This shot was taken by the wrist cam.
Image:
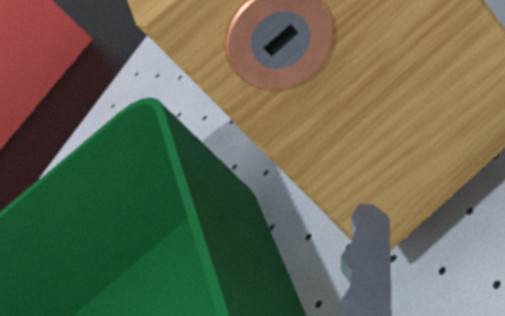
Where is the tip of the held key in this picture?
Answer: [366, 210]

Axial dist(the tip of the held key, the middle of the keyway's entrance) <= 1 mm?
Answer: No

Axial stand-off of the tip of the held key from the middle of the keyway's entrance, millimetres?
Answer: 58.8 mm

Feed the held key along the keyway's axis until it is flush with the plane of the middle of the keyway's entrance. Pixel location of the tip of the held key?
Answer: [262, 47]

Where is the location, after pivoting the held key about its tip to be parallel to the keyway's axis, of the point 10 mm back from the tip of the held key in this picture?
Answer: [391, 251]

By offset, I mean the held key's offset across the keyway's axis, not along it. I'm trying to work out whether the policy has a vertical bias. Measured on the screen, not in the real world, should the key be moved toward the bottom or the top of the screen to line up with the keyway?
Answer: Top

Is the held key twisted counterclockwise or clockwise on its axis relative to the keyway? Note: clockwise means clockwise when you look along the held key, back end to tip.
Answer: Clockwise

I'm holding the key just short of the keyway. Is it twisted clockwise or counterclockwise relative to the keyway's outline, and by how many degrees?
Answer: Clockwise, 37 degrees.

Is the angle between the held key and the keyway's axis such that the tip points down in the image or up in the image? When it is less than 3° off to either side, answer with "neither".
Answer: neither

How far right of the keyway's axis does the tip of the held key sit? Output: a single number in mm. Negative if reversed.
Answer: -4.1

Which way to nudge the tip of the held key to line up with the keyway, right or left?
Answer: Right

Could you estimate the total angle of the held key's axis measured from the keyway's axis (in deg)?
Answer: 22°
